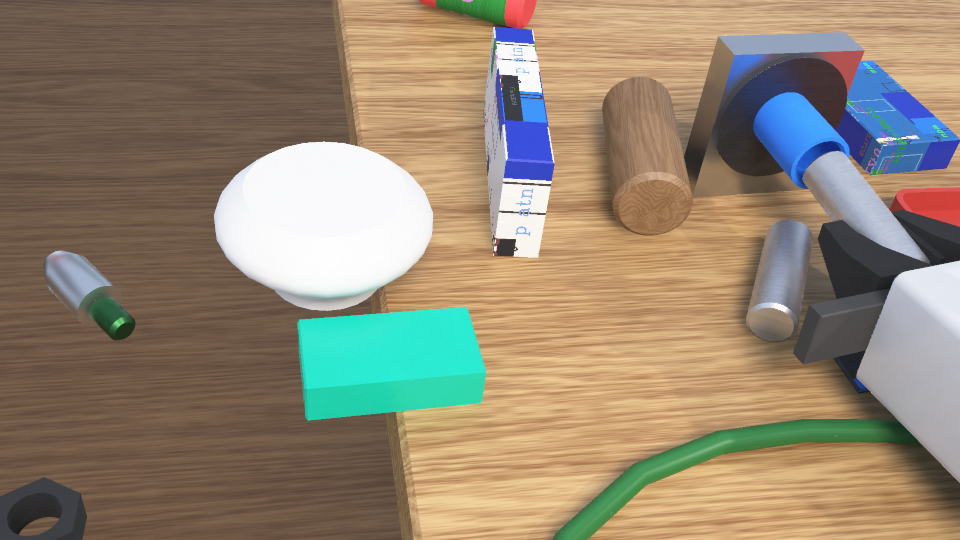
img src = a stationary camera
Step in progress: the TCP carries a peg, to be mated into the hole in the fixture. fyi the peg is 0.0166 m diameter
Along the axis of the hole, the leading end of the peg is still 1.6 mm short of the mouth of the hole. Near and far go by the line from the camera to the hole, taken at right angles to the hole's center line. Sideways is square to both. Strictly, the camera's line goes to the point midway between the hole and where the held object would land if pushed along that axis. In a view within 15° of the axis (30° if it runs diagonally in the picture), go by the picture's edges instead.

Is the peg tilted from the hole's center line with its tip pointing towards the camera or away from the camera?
towards
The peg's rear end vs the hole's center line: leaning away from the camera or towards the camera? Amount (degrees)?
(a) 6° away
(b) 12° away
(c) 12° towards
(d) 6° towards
b
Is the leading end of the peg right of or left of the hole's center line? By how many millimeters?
0.0 mm
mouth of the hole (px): (820, 163)
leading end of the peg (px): (822, 166)
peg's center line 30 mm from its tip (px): (870, 228)
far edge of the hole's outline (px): (830, 175)
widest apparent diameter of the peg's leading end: 42 px
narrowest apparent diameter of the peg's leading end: 20 px
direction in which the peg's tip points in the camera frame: [-0.33, -0.76, 0.56]
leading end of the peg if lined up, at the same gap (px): (822, 166)
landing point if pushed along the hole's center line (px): (820, 163)
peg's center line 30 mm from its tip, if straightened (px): (867, 218)
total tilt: 12°
